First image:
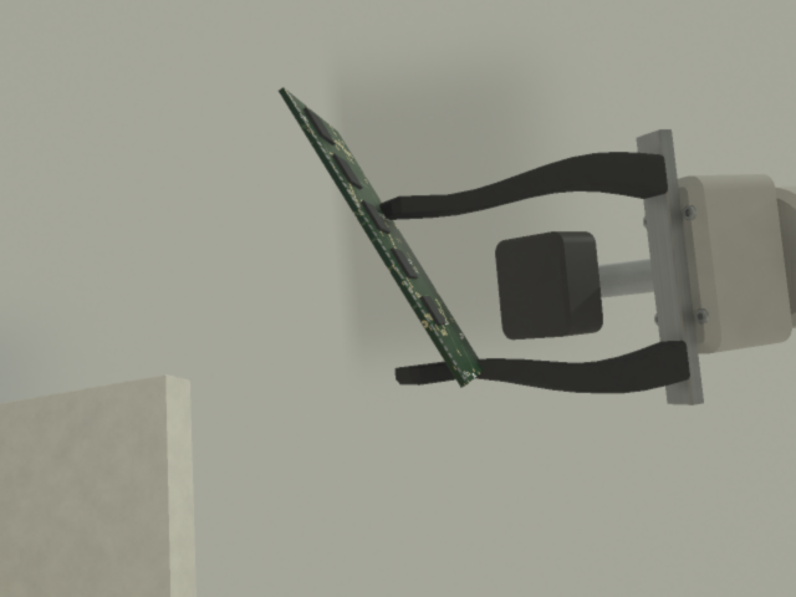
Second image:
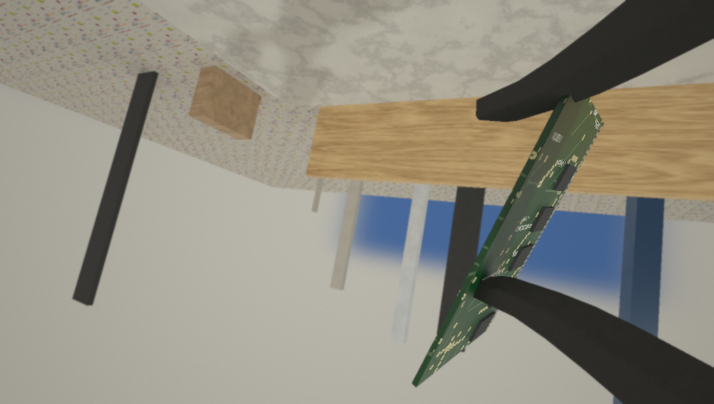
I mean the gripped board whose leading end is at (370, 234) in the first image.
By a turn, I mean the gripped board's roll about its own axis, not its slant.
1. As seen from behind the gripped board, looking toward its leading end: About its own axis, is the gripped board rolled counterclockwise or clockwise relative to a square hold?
Clockwise
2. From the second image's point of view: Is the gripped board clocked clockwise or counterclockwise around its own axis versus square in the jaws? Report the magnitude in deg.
26 degrees clockwise
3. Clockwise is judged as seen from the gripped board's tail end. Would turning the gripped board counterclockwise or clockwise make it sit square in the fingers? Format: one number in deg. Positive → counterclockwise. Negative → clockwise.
26
